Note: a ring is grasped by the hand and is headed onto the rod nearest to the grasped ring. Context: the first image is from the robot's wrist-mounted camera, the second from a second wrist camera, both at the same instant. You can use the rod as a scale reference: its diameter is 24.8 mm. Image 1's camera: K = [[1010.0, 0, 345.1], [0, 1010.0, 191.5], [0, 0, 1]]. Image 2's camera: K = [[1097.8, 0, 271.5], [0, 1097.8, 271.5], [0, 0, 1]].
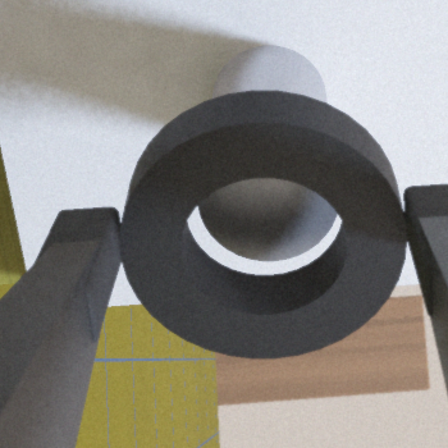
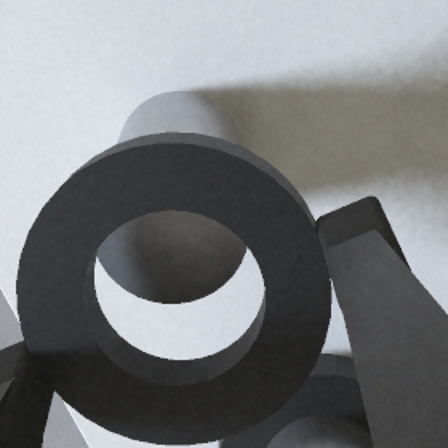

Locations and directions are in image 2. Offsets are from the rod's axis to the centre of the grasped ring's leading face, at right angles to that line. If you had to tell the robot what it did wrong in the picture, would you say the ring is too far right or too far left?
I'd say it's too far right.
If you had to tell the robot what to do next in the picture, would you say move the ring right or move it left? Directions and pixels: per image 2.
I'd say move it left.
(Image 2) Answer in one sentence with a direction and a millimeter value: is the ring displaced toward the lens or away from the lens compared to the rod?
It is displaced 3.2 mm away from the lens.
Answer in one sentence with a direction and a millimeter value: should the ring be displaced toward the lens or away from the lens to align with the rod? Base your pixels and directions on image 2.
It should be displaced 3.2 mm toward the lens.
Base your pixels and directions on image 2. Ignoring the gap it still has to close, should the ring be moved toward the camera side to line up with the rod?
Yes
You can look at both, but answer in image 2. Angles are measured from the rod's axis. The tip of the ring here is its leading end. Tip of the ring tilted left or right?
Right
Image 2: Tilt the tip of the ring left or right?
Left
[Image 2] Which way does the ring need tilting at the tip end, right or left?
Left
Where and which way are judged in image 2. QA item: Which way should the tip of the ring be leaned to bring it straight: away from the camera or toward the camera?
The tip should be leaned 5° toward the camera.
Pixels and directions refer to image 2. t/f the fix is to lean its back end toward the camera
false
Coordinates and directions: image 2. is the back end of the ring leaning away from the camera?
no
